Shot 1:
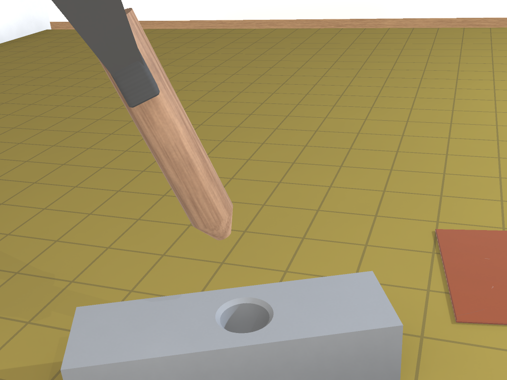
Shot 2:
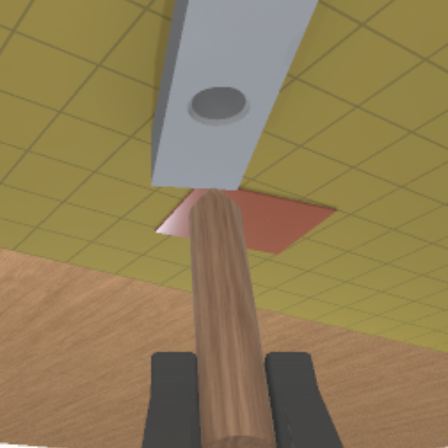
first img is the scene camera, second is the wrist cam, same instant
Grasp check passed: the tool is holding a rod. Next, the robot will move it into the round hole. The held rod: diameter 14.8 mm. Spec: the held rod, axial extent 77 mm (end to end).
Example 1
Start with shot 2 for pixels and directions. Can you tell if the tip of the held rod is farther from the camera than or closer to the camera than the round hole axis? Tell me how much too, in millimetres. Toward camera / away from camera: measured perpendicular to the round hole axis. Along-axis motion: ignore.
6 mm closer
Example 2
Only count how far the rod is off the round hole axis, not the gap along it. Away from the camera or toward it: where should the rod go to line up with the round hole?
Away from it
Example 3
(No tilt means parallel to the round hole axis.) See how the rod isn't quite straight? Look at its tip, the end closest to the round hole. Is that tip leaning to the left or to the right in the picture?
Left
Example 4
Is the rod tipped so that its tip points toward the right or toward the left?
Its tip points toward the left.
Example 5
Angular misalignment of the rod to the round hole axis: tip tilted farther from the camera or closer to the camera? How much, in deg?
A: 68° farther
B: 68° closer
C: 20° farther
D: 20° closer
C
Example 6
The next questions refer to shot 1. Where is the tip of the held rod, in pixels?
(223, 234)
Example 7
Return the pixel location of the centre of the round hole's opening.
(244, 314)
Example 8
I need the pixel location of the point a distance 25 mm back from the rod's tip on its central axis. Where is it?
(190, 174)
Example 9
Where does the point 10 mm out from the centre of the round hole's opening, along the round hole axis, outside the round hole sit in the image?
(242, 291)
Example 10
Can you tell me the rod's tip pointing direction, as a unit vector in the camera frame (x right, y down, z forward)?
[0.38, 0.79, 0.47]
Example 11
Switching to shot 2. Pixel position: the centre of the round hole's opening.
(219, 107)
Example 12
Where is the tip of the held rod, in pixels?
(212, 195)
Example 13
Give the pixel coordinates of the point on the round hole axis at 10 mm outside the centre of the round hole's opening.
(221, 131)
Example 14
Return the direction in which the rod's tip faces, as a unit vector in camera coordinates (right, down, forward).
[0.00, -0.56, 0.83]
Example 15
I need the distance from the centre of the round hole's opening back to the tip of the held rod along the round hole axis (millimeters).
37
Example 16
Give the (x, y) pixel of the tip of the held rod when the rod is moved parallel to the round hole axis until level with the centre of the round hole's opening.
(206, 96)
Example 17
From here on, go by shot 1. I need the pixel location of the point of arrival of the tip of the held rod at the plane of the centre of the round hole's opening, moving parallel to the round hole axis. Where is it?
(232, 324)
